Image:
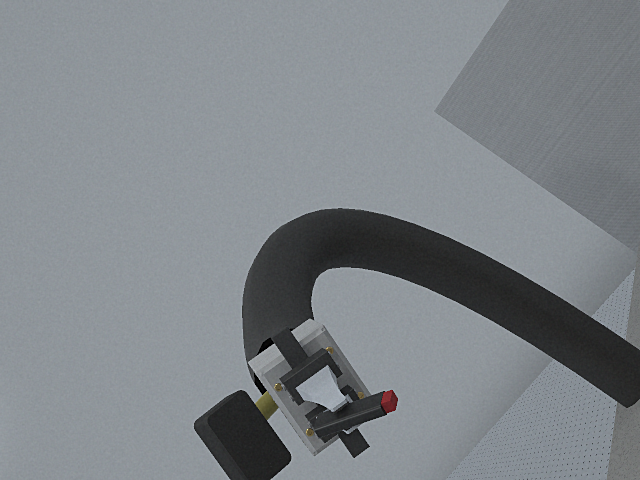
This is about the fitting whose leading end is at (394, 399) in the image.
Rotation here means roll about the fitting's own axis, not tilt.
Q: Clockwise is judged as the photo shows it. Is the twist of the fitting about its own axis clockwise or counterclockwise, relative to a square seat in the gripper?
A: counterclockwise
